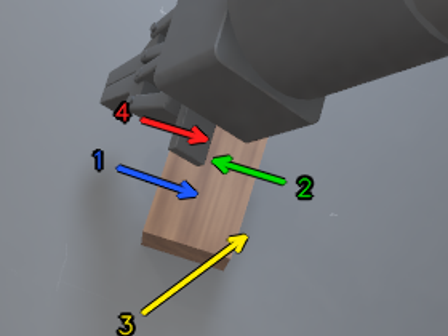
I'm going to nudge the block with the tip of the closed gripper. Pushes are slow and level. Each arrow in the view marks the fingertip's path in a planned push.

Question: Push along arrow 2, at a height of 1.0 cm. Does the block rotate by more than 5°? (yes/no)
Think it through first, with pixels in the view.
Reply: The push goes from [283, 181] to [215, 160].
In the view, it goes mostly left.
The center of mass is at [203, 190].
The push's line passes above the center of mass.
Pushing left, above the center of mass, turns it counterclockwise.
Answer: yes
